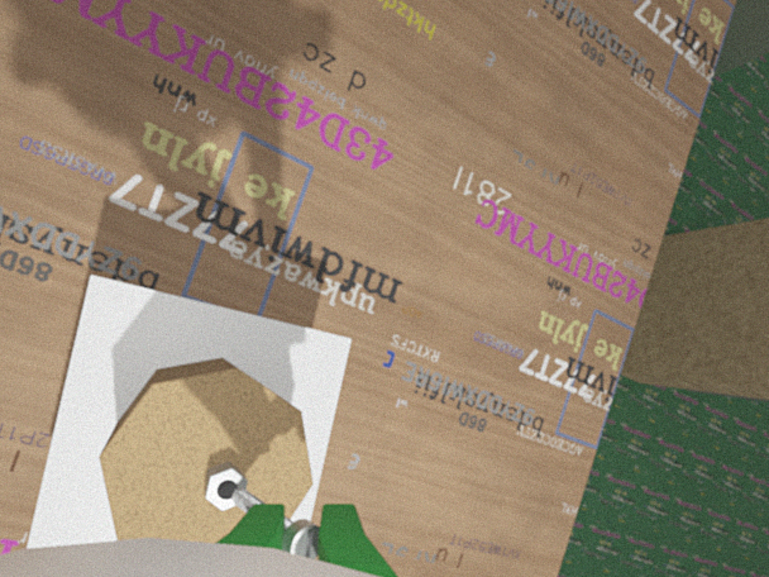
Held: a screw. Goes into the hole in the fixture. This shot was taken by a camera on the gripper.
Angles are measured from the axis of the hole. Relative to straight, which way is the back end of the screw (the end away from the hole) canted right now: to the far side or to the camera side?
Far side

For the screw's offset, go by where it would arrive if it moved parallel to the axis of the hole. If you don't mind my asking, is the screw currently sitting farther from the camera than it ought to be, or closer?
farther

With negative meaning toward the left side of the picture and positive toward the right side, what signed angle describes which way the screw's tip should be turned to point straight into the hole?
+18°

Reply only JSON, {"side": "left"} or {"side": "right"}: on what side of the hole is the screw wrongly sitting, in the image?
{"side": "right"}

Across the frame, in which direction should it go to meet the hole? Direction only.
left

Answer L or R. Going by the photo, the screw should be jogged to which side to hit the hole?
L
